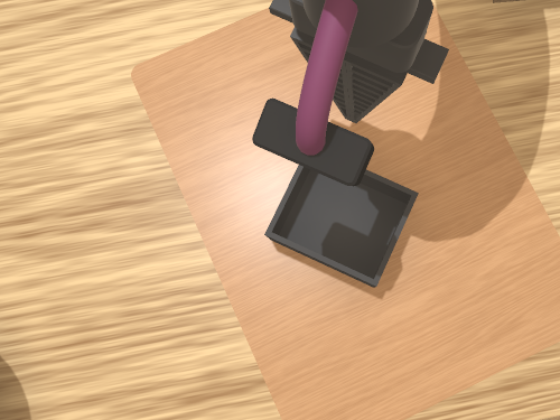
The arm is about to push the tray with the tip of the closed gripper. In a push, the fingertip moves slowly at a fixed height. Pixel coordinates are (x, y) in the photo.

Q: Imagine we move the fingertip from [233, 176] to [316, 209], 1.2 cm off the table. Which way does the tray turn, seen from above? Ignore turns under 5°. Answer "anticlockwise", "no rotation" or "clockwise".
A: no rotation
